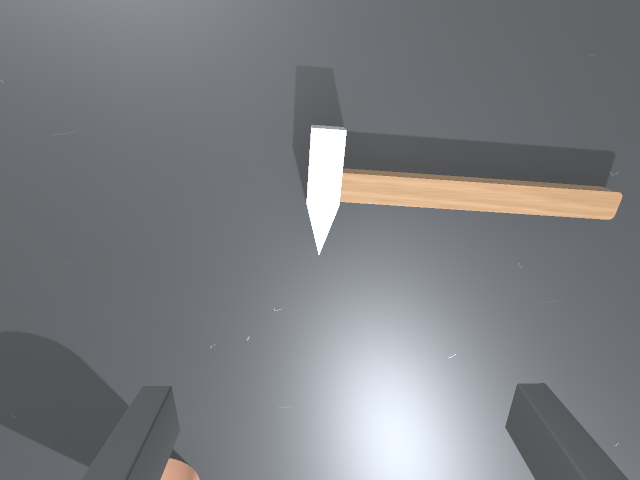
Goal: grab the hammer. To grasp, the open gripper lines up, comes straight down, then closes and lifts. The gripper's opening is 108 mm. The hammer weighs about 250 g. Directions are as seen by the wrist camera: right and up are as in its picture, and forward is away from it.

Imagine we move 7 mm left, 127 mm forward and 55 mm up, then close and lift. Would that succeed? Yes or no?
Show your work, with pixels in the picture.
Open fingertips: [240, 238] and [400, 238]
Their height above the table: 15 mm
Way in: clear.
The fingers overlap it by 6 mm from their tips.
Width at the pads: 10 mm
Once gripped, the pads press on it about 15° from head-on.
Weight: about 250 g
Center of mass: [344, 182], 40 mm horizontally from the middle of where it's gripped
The pads can hold that.
Answer: Yes

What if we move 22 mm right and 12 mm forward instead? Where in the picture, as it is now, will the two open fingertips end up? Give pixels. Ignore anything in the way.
[252, 392] and [553, 390]

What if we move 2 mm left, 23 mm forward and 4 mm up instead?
[194, 370] and [474, 368]

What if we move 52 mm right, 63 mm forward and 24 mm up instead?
[333, 301] and [549, 300]

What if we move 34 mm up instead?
[176, 303] and [510, 302]

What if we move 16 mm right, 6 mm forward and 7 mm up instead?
[230, 379] and [547, 377]
